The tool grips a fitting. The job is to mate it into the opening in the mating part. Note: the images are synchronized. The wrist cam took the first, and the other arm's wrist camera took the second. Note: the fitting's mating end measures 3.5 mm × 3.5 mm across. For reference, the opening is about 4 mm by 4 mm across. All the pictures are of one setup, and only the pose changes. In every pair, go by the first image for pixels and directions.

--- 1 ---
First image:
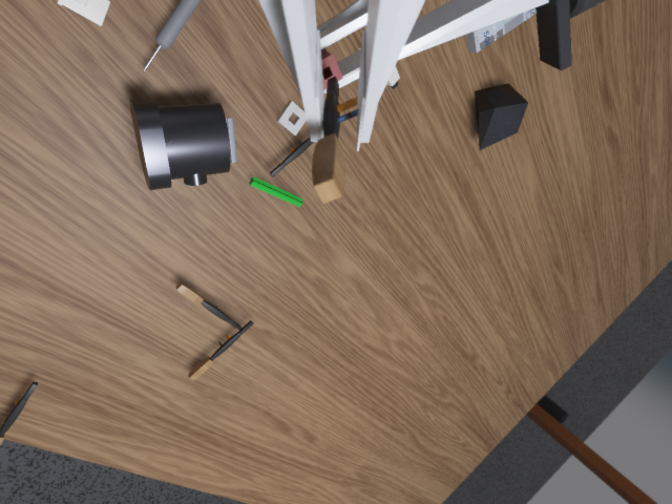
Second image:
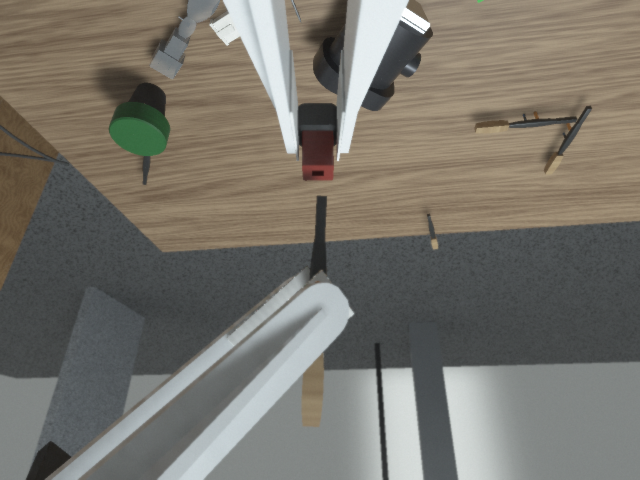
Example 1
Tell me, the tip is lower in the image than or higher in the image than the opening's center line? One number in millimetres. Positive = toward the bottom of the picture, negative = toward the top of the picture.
1.5
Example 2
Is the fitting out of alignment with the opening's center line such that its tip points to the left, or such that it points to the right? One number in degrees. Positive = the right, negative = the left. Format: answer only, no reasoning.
21
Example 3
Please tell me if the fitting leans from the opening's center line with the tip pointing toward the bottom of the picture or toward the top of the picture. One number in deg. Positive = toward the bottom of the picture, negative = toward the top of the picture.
-6
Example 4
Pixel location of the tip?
[333, 81]

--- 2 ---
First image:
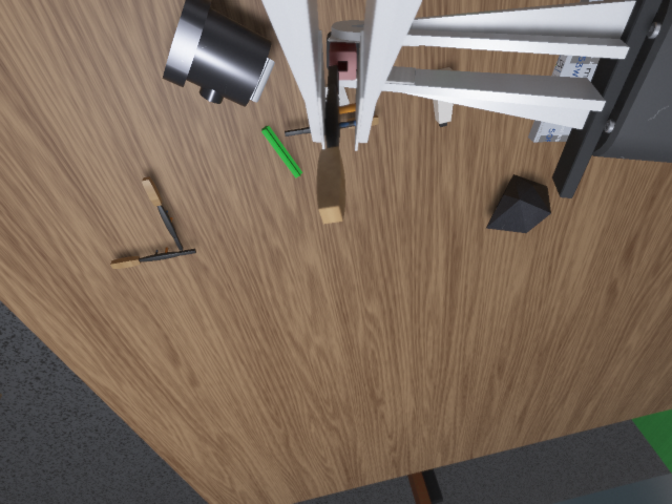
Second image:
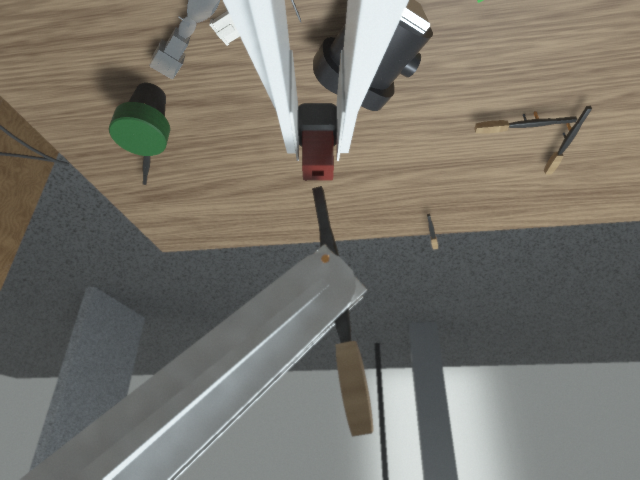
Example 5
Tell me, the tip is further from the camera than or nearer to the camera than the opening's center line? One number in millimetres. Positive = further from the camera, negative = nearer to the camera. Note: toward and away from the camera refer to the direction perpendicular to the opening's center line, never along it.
0.0
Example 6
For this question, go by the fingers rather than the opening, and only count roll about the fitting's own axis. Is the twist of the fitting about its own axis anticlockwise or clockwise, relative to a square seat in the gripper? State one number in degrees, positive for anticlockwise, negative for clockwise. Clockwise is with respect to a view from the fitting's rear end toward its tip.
12
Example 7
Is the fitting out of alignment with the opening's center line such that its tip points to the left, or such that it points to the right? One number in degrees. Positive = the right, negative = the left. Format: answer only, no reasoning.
-1
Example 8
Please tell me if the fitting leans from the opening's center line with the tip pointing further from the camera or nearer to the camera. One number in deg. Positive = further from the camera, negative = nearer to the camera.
-9
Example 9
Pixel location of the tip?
[333, 69]

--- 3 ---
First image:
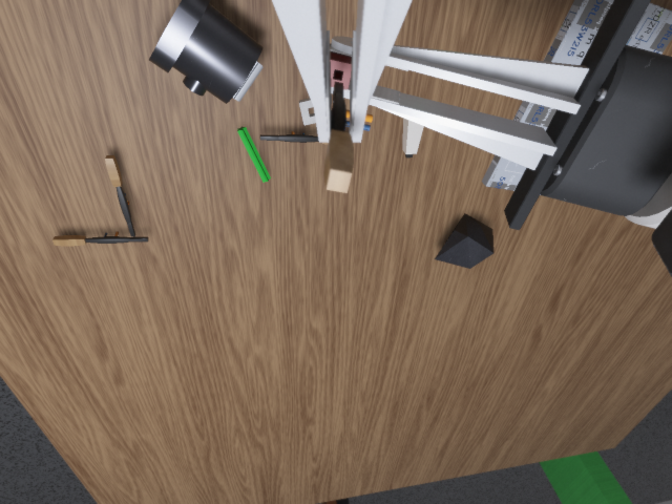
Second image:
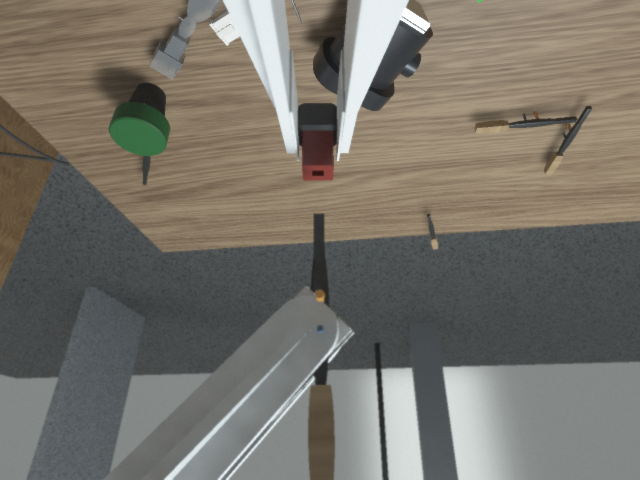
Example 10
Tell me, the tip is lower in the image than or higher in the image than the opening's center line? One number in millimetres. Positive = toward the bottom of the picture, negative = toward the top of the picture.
0.1
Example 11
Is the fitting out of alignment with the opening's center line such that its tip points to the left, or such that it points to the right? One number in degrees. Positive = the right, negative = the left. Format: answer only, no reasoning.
0
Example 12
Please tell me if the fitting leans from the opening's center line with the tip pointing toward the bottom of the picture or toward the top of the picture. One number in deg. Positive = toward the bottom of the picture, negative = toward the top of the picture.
0
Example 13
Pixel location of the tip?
[338, 86]
